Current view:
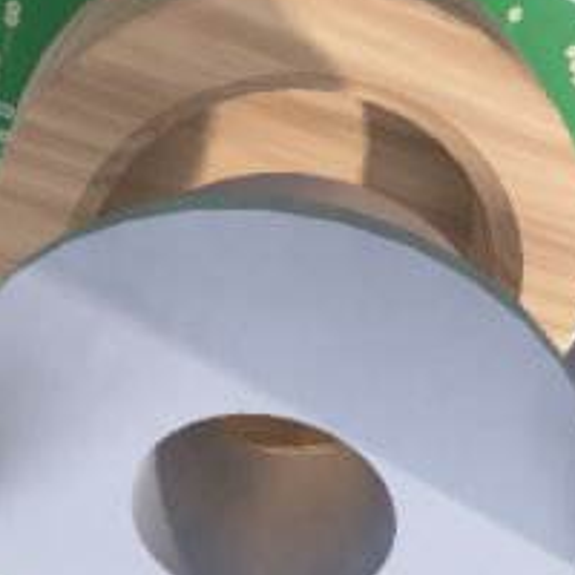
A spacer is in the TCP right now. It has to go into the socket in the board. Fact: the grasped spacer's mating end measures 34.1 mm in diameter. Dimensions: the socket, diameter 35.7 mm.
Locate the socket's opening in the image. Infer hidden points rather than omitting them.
(295,307)

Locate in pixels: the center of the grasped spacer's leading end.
(292,369)

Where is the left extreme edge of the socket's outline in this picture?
(90,330)

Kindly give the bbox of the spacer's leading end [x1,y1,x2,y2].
[92, 172, 496, 517]

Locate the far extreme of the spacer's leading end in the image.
(308,518)

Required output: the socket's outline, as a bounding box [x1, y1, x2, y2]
[84, 101, 498, 460]

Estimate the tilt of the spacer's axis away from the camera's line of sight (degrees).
34.8

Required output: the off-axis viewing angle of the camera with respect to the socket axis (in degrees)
33.4

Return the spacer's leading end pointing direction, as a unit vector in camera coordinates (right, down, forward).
[0.09, -0.67, 0.74]

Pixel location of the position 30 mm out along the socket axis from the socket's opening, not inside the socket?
(325,566)

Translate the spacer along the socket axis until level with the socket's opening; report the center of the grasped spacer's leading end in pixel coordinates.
(288,330)

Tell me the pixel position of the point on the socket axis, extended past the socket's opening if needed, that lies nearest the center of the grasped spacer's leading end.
(299,345)

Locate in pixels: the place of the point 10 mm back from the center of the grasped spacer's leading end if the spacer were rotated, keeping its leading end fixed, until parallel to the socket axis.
(300,447)

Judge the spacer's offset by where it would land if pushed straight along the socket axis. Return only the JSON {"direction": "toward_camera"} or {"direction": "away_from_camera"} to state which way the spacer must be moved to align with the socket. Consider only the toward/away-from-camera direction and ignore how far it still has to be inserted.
{"direction": "toward_camera"}

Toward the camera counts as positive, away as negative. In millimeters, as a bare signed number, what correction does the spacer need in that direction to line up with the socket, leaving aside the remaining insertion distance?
2.3

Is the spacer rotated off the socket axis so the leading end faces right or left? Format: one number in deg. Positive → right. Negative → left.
9.8

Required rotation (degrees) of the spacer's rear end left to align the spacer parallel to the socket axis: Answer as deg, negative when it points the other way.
-9.8

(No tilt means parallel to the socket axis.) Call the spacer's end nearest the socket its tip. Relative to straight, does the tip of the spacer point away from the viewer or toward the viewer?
away
